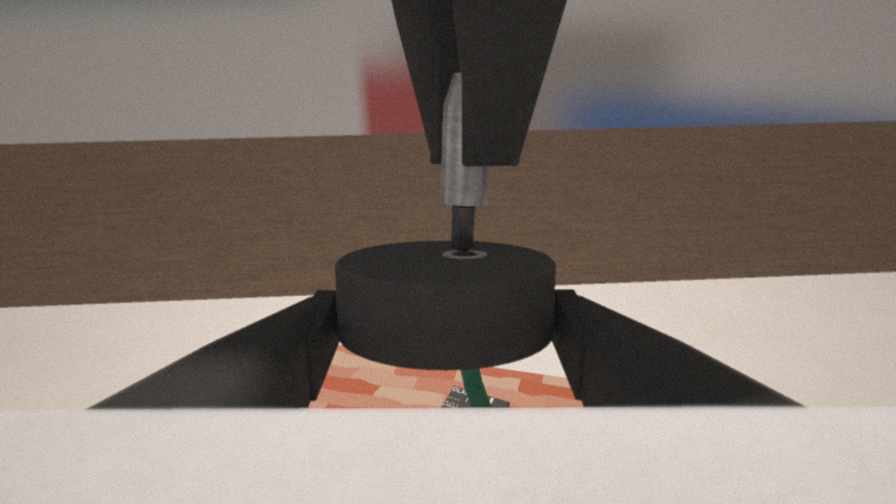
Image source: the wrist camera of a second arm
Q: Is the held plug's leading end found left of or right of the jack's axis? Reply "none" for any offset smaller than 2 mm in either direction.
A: none
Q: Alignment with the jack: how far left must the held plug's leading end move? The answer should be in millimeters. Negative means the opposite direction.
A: -0.5
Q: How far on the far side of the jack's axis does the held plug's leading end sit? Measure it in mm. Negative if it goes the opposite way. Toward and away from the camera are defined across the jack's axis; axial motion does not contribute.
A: 4.3
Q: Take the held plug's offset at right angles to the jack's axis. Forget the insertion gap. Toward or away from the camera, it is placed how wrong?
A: Too far away from the camera
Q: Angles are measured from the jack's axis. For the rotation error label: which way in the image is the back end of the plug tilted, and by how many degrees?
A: Right, 2°
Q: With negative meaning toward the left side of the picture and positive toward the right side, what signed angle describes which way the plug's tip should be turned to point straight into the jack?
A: +2°
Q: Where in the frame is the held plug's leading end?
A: (462, 249)
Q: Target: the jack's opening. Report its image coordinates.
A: (464, 254)
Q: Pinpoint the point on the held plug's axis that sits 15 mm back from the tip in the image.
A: (464, 185)
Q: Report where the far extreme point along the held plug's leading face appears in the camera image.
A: (462, 248)
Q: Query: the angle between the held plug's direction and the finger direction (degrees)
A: 2°
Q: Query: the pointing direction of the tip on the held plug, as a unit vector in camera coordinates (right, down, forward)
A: [-0.03, 0.98, 0.20]
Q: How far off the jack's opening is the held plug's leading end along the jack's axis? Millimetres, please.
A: 0.2 mm
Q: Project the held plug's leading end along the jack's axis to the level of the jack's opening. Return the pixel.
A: (462, 250)
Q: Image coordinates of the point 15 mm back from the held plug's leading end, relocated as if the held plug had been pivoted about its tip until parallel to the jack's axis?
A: (462, 185)
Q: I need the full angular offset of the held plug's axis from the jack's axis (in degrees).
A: 2°
